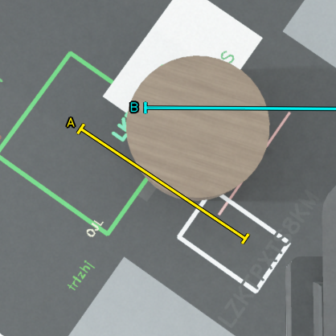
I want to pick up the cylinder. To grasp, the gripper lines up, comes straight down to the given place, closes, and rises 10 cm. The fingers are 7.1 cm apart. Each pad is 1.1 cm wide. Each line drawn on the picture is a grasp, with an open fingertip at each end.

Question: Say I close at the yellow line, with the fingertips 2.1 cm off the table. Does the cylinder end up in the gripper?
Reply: No
